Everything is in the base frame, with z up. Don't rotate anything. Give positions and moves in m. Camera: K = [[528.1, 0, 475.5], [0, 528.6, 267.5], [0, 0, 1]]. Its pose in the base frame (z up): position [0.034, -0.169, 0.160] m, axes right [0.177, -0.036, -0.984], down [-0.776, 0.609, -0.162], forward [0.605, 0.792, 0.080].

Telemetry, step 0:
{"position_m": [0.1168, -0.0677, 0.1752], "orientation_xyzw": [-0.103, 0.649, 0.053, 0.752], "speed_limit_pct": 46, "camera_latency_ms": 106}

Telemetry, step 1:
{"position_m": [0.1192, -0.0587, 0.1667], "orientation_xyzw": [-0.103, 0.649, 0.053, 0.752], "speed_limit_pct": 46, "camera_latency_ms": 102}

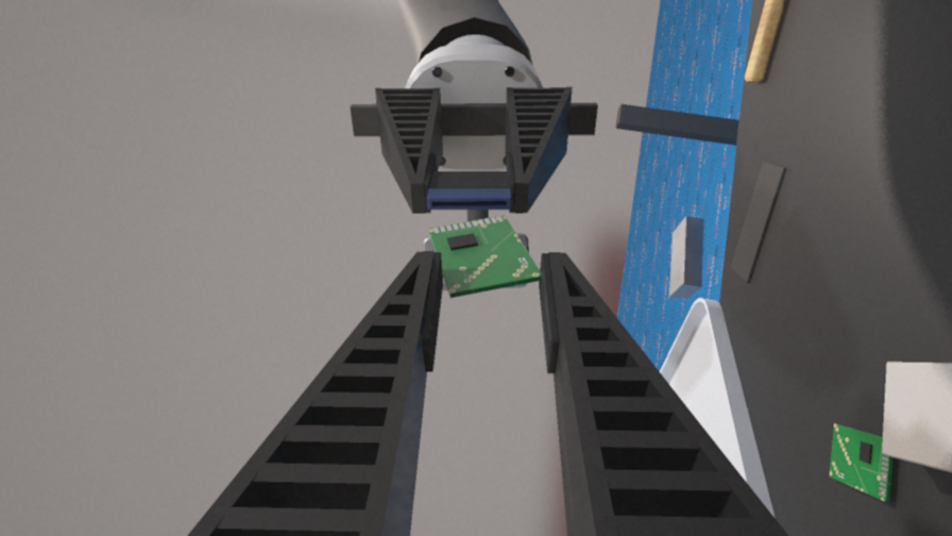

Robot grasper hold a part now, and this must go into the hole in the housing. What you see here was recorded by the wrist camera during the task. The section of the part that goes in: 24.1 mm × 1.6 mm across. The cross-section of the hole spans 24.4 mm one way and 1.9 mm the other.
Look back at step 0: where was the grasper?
[0.1168, -0.0677, 0.1752]

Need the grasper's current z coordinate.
0.1667 m
